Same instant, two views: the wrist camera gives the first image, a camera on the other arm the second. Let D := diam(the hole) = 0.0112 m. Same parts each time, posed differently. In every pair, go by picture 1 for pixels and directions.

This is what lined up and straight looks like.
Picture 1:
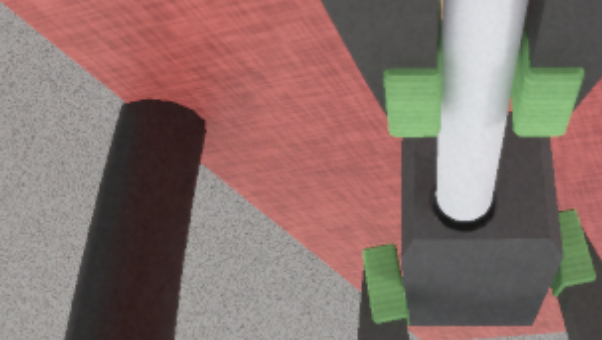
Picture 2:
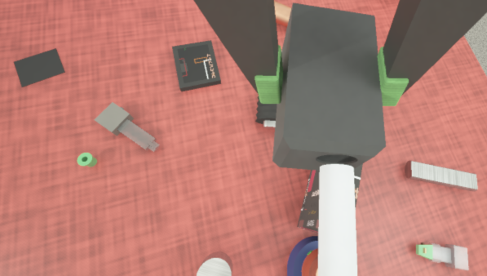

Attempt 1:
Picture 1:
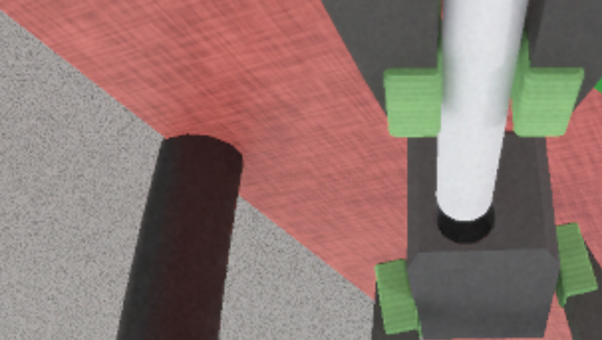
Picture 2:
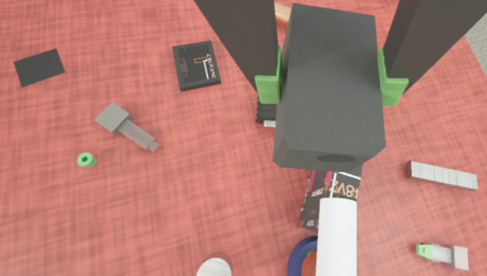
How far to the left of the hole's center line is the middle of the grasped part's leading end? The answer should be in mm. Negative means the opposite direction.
0
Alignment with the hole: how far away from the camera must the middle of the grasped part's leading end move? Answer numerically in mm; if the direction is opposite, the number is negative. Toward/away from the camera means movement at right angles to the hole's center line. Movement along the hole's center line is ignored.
+2
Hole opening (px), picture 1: [464, 214]
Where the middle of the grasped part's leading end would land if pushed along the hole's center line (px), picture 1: [465, 222]

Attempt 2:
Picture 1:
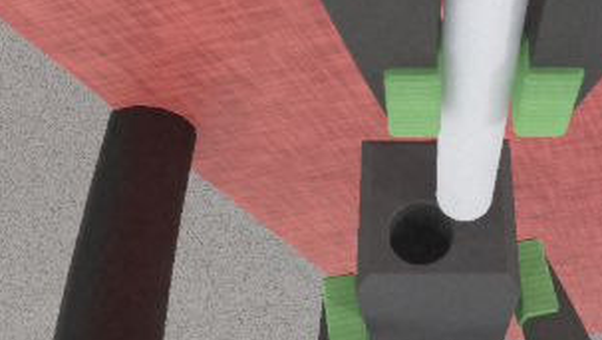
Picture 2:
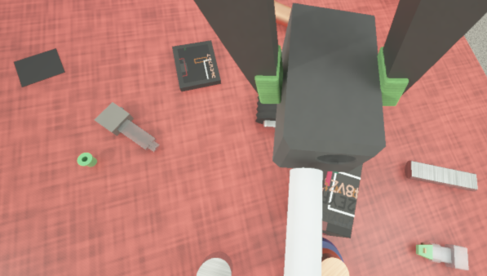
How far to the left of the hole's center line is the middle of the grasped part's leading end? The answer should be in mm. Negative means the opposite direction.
-7
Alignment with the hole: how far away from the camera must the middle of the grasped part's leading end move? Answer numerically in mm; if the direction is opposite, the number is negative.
-6
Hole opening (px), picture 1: [420, 232]
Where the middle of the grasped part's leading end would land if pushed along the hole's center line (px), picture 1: [463, 201]
